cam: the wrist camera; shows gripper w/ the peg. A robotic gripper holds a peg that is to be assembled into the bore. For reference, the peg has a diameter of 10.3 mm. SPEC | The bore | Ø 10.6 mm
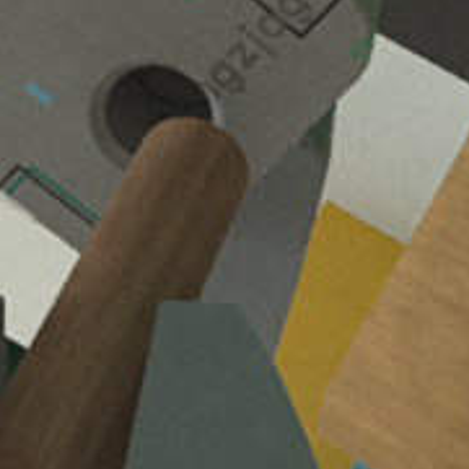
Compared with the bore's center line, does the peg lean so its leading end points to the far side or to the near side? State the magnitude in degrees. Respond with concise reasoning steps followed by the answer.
If it were straight, the peg would be seen about 34° from end-on
It's seen about 39° from end-on
Its tail end leans 39 - 34 = 5° to the far side, so its leading end points to the near side
Answer: 5° to the near side
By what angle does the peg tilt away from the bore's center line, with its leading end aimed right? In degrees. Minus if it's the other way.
5
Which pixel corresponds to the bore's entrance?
(155, 121)
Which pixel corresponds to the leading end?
(194, 166)
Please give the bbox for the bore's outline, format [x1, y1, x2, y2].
[101, 71, 210, 170]
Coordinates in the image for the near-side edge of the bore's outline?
(172, 75)
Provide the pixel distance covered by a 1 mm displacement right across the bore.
10.6
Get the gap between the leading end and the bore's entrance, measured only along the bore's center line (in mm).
5.5
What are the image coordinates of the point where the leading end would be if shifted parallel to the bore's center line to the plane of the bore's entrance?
(204, 134)
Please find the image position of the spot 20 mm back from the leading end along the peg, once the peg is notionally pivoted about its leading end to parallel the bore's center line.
(148, 305)
